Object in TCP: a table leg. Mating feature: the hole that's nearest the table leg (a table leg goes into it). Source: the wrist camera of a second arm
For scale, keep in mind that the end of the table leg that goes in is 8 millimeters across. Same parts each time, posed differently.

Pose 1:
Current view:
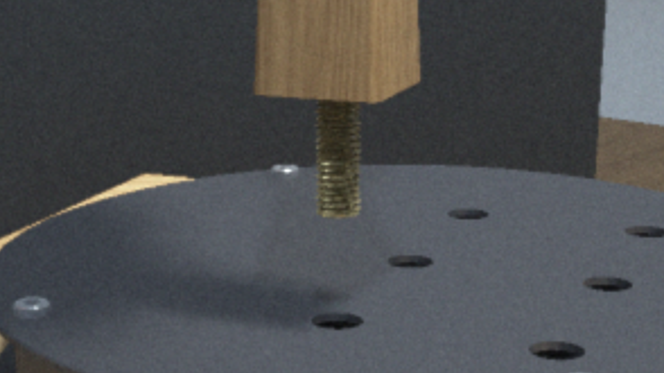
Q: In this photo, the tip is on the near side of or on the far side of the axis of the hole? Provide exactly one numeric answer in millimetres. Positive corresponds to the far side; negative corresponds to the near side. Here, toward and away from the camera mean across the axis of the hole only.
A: 0.0
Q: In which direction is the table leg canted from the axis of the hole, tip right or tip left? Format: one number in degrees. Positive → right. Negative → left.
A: 0
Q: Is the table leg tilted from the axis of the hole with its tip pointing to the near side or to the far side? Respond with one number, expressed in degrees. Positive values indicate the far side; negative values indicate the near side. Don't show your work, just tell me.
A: 0
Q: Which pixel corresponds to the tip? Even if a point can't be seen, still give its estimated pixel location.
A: (337, 213)

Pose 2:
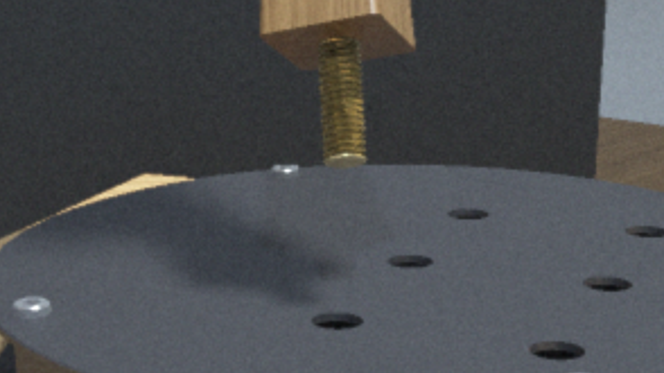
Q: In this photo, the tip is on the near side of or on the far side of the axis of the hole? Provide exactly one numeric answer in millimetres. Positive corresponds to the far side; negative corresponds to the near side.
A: 5.6
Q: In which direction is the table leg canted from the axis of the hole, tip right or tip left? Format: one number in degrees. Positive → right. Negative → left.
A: 3
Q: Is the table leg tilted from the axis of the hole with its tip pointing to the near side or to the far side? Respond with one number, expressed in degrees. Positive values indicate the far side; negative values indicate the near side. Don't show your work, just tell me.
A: -28
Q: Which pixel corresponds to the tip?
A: (345, 162)

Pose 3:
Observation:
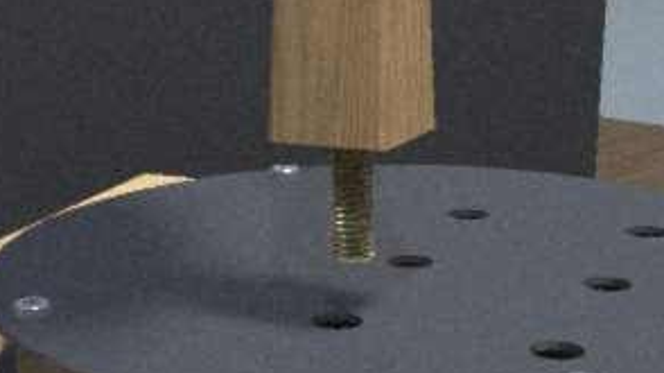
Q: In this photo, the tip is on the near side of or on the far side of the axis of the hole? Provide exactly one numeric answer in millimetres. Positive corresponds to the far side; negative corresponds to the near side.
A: 0.7
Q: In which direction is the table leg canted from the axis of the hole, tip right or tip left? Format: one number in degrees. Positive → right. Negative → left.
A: 0
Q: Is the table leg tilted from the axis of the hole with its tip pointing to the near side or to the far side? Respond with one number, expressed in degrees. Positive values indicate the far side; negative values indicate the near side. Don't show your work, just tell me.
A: -1
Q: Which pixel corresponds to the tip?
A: (352, 257)

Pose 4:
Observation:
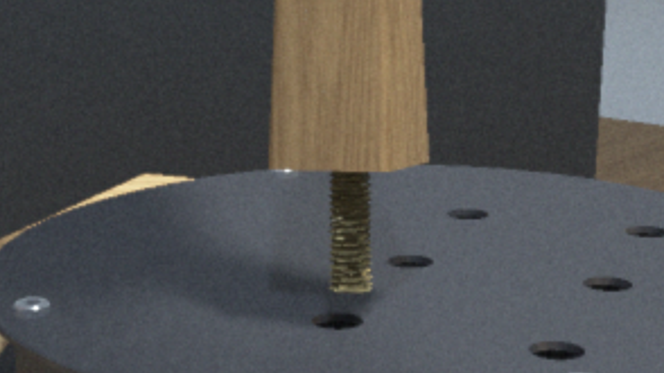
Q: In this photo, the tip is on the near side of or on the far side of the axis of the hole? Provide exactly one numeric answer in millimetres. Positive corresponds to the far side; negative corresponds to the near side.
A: 0.3
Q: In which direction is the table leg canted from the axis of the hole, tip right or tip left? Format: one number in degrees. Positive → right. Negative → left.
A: 1
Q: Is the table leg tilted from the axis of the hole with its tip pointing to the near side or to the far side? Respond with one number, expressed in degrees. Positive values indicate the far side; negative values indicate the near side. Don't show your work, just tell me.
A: -8
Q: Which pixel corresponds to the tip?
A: (350, 289)
